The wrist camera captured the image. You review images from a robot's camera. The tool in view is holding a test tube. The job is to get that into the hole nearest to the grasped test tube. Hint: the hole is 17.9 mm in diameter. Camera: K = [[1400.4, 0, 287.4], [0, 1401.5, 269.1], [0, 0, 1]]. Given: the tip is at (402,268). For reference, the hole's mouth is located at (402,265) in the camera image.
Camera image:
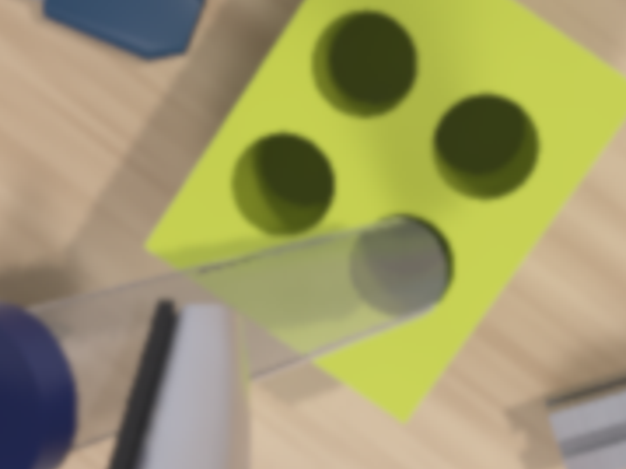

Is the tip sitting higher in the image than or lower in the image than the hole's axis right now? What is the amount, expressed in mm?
2.8 mm higher

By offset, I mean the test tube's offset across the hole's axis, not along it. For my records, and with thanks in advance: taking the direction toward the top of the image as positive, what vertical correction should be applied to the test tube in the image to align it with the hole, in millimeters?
-2.8 mm

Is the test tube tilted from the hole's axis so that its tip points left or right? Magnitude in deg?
27° right
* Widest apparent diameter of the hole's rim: 106 px
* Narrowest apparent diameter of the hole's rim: 103 px
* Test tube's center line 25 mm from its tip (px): (318,295)
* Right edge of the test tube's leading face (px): (444,273)
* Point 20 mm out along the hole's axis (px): (398,287)
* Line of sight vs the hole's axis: 10°
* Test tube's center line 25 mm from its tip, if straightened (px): (397,299)
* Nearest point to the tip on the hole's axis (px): (399,286)
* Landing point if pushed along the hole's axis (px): (404,249)
